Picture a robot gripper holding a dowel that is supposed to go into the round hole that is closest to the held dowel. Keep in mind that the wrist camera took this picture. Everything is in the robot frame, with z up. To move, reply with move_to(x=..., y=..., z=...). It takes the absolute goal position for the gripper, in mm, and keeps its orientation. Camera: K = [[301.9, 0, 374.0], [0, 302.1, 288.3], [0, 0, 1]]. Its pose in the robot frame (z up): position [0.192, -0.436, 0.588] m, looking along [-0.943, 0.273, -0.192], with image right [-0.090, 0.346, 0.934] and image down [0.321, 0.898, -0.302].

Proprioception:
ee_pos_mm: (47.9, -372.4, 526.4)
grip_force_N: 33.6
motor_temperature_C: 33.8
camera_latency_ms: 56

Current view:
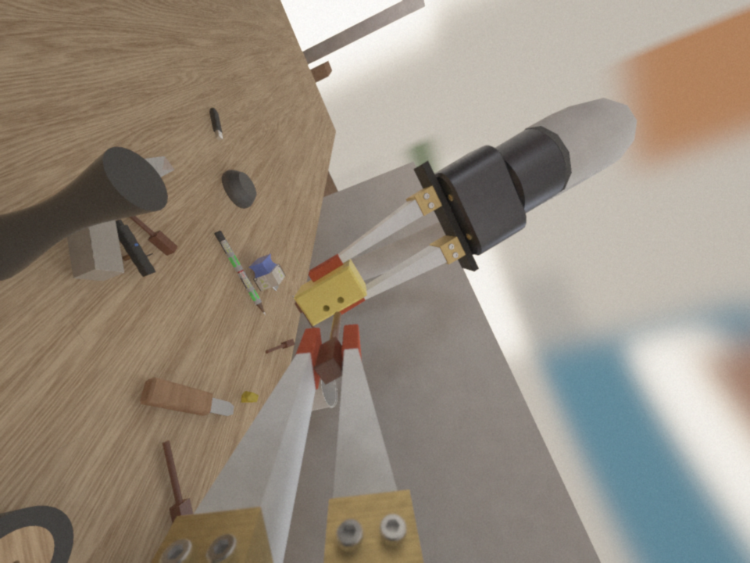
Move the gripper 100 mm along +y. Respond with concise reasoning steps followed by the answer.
Now at (47.9, -372.4, 526.4)
Move by (0.0, 100.0, 0.0)
x: 47.9 + 0.0 = 47.9
y: -372.4 + 100.0 = -272.4
z: 526.4 + 0.0 = 526.4
Answer: move_to(x=47.9, y=-272.4, z=526.4)
